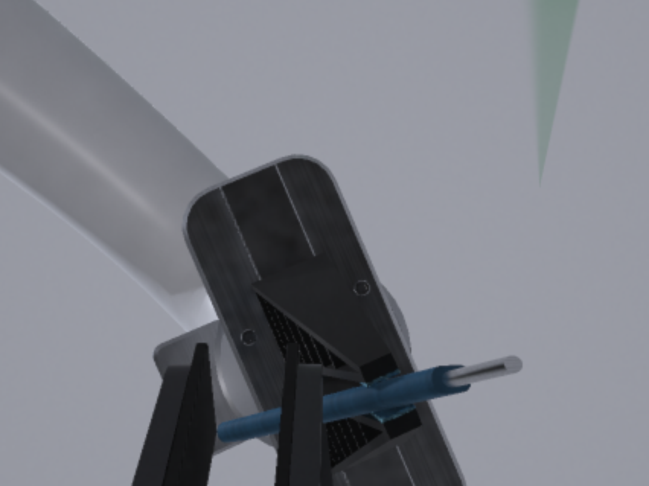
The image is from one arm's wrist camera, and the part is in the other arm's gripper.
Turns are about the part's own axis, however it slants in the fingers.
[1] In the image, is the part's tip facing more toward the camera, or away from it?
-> toward
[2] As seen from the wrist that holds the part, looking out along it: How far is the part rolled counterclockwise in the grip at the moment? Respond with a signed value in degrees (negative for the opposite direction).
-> 19
